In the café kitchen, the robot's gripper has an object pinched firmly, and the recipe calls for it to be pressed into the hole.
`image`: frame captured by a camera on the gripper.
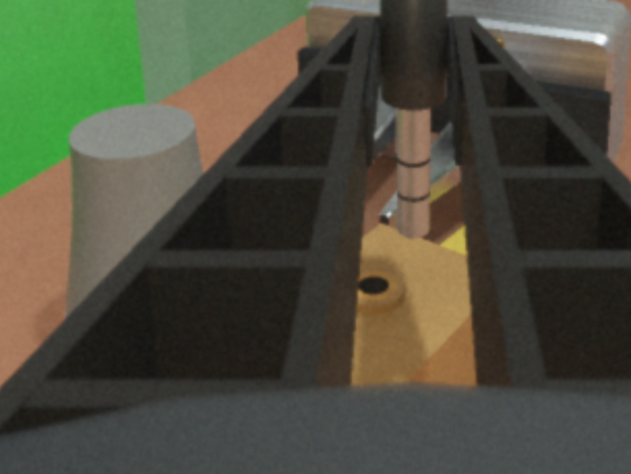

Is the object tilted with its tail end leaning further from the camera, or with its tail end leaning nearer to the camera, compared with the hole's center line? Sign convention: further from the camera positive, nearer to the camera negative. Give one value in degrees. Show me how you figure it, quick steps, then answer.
If it were straight, the object would be seen about 57° from end-on
It's seen about 55° from end-on
Its tail end leans 57 - 55 = 2° nearer to the camera, so its tip points further from the camera
Answer: -2

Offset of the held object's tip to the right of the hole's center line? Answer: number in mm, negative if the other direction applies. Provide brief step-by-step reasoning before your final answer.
Tip at (413, 232), hole at (373, 285)
Gap along the axis ≈ 19.2 mm
Pushed straight in, it lands at (413, 313)
Its miss has a component of 39.5 px to the right
Scale that way ≈ 4.81 px/mm
Offset = 39.5 / 4.81 = 8.2 mm
Answer: 8.2

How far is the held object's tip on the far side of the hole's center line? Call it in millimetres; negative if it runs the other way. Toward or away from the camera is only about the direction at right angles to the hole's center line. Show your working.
Tip at (413, 232), hole at (373, 285)
Gap along the axis ≈ 19.2 mm
Pushed straight in, it lands at (413, 313)
Its miss has a component of 29.1 px nearer to the camera
Scale that way ≈ 3.01 px/mm
Offset = 29.1 / 3.01 = 9.7 mm
Answer: -9.7
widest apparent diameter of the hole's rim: 31 px
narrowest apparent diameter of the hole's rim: 19 px
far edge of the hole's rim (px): (373, 276)
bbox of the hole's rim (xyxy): [357, 276, 389, 295]
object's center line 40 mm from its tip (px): (413, 45)
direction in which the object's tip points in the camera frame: [0.00, 0.93, 0.38]
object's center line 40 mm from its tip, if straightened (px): (413, 41)
